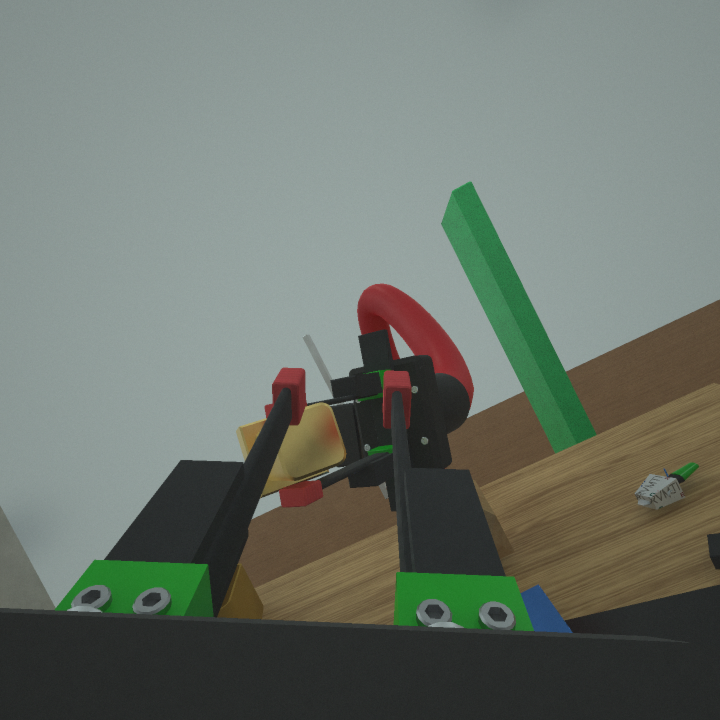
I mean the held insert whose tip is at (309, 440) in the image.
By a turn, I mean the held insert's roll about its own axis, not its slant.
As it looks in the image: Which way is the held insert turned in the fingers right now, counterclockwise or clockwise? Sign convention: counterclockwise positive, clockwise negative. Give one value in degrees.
+6.4
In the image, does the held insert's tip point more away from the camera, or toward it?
Toward
